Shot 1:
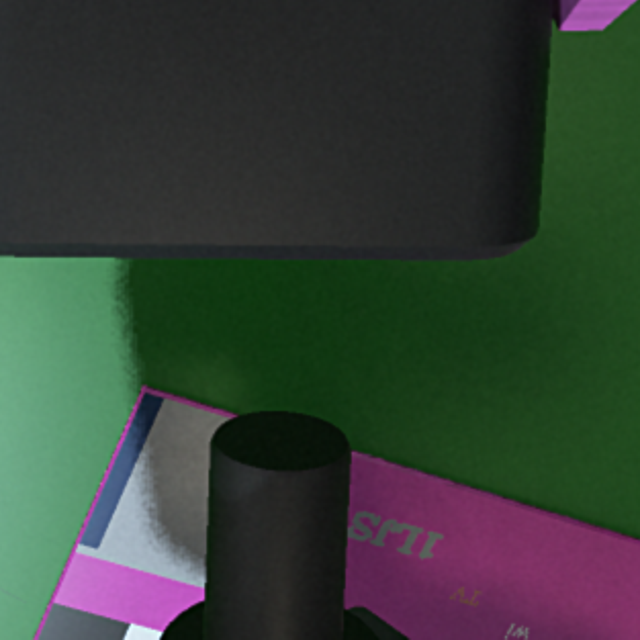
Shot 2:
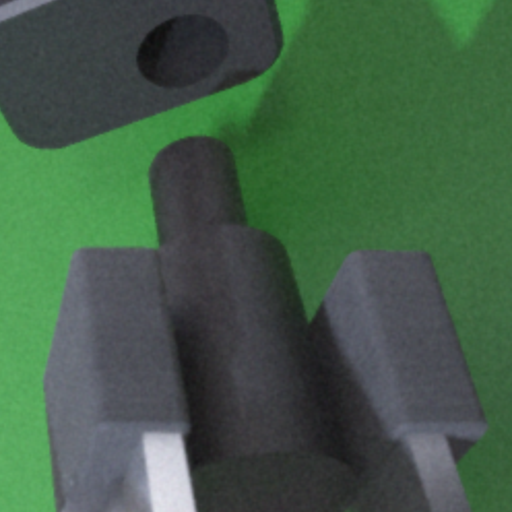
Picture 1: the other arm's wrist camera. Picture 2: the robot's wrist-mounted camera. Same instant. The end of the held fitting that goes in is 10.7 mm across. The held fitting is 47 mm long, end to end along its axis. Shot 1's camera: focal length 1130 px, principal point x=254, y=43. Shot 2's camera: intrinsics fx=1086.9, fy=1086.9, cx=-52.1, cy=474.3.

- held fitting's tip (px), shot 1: x=280, y=439
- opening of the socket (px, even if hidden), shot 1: x=315, y=198
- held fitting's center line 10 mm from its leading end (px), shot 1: x=275, y=564
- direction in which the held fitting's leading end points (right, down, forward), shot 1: [0.04, -0.99, -0.10]
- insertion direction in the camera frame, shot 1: [0.04, -0.99, -0.10]
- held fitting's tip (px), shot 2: x=190, y=165
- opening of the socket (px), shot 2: x=182, y=52
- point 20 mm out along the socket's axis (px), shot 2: x=204, y=165
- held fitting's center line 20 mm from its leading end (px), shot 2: x=213, y=293
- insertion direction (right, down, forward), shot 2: [-0.03, -0.88, 0.47]
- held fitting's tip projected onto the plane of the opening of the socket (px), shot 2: x=171, y=60
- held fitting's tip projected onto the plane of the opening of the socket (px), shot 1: x=291, y=196

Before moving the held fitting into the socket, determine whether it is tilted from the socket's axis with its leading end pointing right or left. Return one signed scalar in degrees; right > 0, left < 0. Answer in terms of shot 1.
0

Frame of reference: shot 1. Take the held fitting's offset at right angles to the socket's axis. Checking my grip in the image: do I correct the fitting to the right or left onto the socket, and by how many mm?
Right, 2 mm

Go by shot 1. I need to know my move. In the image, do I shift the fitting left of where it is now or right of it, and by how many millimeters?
Right of it, 2 mm

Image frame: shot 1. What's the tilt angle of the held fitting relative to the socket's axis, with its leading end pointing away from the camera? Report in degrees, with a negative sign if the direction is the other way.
0

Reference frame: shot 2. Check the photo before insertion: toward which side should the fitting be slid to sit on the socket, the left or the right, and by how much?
The right, 2 mm

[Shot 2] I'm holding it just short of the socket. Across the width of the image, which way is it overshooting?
To the left.
